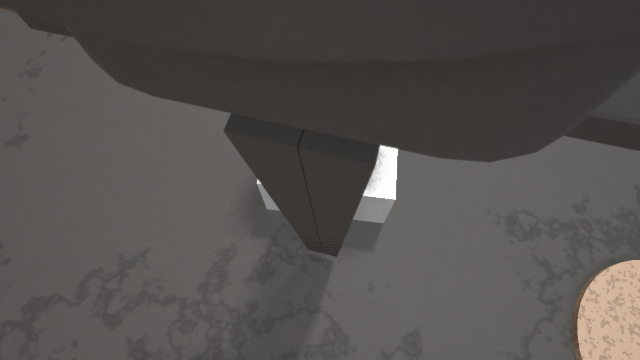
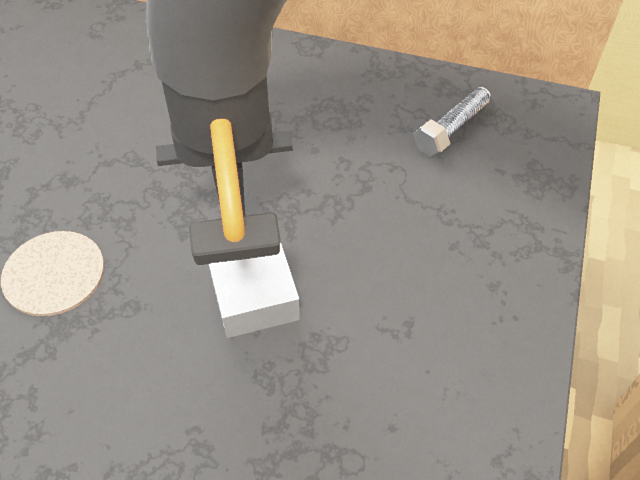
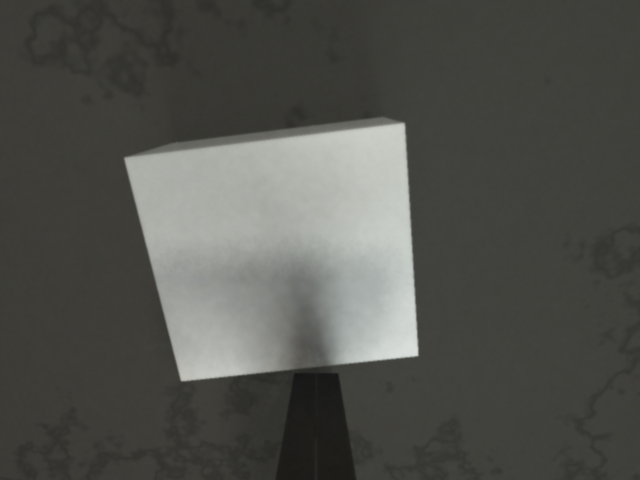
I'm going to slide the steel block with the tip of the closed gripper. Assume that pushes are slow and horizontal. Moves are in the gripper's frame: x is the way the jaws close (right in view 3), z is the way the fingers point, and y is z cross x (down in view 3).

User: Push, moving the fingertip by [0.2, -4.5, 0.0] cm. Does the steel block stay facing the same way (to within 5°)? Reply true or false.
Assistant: false

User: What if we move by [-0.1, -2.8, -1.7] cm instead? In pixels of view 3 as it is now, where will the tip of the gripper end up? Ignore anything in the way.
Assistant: [310, 331]

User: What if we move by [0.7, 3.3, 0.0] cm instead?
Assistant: [334, 462]

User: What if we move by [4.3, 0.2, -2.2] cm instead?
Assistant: [470, 433]
